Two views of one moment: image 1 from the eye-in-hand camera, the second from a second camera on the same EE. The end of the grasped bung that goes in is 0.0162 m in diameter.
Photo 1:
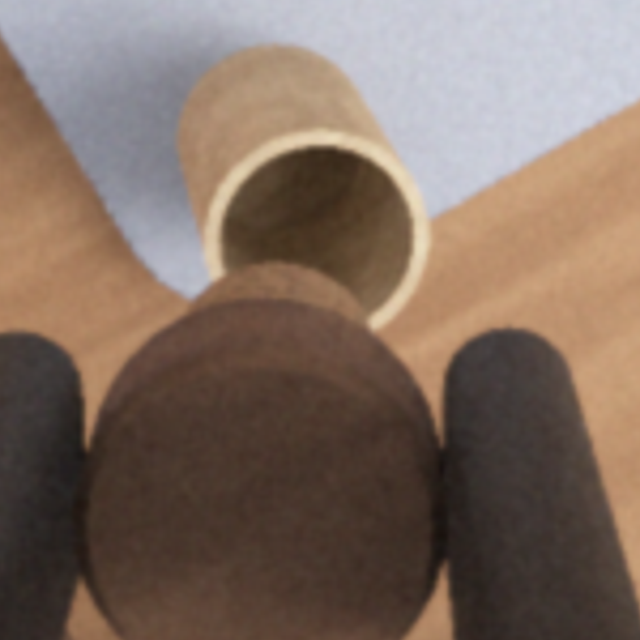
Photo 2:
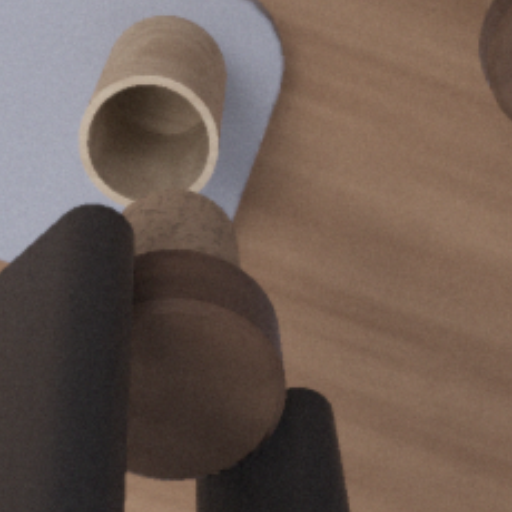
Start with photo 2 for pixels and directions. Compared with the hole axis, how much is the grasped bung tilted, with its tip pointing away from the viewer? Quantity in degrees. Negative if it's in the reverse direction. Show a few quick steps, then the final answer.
If it were straight, the grasped bung would be seen about 23° from end-on
It's seen about 29° from end-on
Its back end leans 29 - 23 = 6° away from the viewer, so its tip points toward the viewer
So: -6
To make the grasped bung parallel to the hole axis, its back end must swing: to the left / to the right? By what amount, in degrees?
5° left
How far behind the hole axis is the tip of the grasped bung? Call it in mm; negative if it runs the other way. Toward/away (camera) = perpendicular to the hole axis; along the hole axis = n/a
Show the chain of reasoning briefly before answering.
Photo 2: tip at (173, 246), hole at (148, 144)
Photo 1: tip at (274, 363), hole at (317, 240)
Let g be the gap along the axis, d the offset away from photo 2's camera, and s the offset to the right in photo 2
s ≈ 5.9 mm
In photo 2 it looks 10.7 mm out along the axis: 0.32 g + 0.95 d - 0.05 s = 10.7
In photo 1 it looks 7.0 mm out along the axis: 0.32 g - 0.92 d + 0.21 s = 7.0
Solving: g = 26.1 mm, d = 2.8 mm
So: 2.8
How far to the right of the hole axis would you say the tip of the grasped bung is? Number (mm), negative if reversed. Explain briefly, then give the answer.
Tip at (173, 246), hole at (148, 144)
Gap along the axis ≈ 26.0 mm
Pushed straight in, it lands at (186, 173)
Its miss has a component of 43.4 px to the right
Scale that way ≈ 7.37 px/mm
Offset = 43.4 / 7.37 = 5.9 mm
So: 5.9
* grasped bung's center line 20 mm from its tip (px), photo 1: (265, 462)
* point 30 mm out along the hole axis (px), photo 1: (369, 364)
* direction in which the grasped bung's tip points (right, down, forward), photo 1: [0.02, -0.19, 0.98]
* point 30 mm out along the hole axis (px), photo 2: (126, 226)
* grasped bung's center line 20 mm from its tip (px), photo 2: (174, 337)
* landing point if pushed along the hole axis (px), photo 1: (241, 255)
